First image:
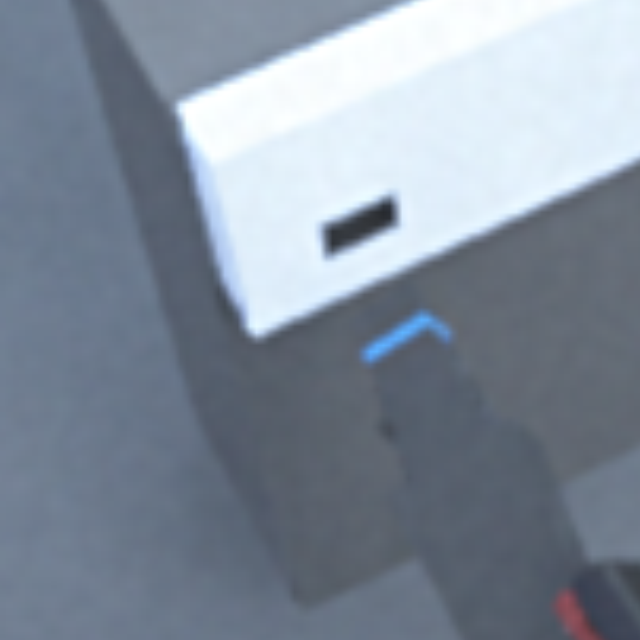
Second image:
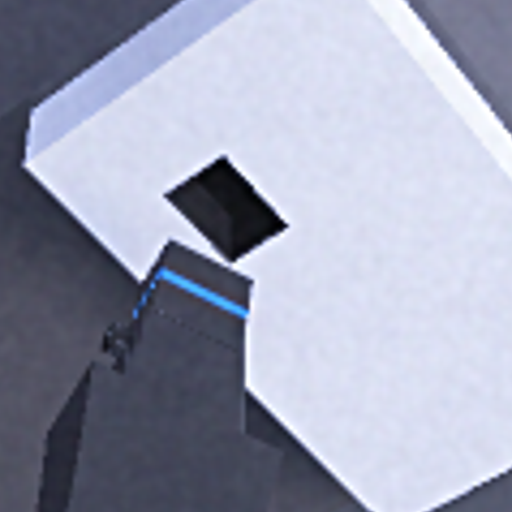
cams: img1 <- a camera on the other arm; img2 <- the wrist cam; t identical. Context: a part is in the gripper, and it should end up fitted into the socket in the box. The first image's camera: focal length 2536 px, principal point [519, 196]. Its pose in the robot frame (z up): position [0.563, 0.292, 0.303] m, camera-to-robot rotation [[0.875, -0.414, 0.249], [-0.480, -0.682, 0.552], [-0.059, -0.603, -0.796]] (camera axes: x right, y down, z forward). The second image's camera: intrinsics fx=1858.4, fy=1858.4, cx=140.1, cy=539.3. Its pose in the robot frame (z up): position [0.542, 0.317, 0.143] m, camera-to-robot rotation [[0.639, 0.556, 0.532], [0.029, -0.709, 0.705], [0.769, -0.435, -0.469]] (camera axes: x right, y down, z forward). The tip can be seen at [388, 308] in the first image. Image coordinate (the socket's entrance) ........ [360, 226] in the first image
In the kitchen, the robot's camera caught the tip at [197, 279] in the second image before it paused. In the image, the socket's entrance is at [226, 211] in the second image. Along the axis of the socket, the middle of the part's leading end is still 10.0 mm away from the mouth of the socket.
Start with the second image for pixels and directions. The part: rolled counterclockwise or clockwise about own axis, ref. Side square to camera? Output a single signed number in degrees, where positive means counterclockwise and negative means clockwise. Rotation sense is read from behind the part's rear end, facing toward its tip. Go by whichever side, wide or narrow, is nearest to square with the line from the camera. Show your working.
Across its tip, its midline runs from [155, 258] to [239, 300]
Square to the camera, that would run from [151, 269] to [244, 288]
So it's rolled about 18° clockwise
Final answer: -18
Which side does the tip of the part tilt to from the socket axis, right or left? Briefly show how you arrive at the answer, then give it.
Tip at [197, 279]
20 mm back along its center line: [165, 437]
If it were straight, that would be at [193, 445]
The difference has a component of 28.2 px left
At about 13.83 px/mm, that's 28.2 / 13.83 = 2.0 mm
Its rear end leans asin(2.0 / 20) = 6° that way, so its tip points right
Final answer: right
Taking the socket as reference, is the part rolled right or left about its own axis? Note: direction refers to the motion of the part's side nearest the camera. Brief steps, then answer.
Across its tip, its midline runs from [155, 258] to [239, 300]
Matched to the socket, that would run from [168, 246] to [226, 311]
So it's rolled about 24° left
Final answer: left
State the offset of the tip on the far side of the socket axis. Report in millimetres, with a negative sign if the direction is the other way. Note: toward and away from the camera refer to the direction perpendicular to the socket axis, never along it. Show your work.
The second image: tip at [197, 279], socket at [226, 211]
The first image: tip at [388, 308], socket at [360, 226]
Let g be the gap along the axis, d the offset away from the second image's camera, and s the offset to the right in the second image
s ≈ -2.3 mm
In the second image it looks 5.4 mm out along the axis: 0.57 g + 0.82 d + 0.01 s = 5.4
In the first image it looks 8.9 mm out along the axis: 0.82 g + 0.45 d - 0.36 s = 8.9
Solving: g = 10.0 mm, d = -0.4 mm
Final answer: -0.4
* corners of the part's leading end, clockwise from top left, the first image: [348, 319], [408, 280], [428, 296], [369, 335]
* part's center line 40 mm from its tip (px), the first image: [539, 631]
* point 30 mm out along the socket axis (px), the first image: [490, 434]
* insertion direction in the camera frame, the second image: [0.04, -0.70, 0.71]
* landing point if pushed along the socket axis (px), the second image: [199, 207]
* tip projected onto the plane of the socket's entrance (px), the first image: [347, 241]
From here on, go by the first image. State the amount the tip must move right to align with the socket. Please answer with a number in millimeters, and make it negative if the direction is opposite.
2.0
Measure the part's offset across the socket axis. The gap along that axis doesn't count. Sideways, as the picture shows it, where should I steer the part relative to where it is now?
Further right
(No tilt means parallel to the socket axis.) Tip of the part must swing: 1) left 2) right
1
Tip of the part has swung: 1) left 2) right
2
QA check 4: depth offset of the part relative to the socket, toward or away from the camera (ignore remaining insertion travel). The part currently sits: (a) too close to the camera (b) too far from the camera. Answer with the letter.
b
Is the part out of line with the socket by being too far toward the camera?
No
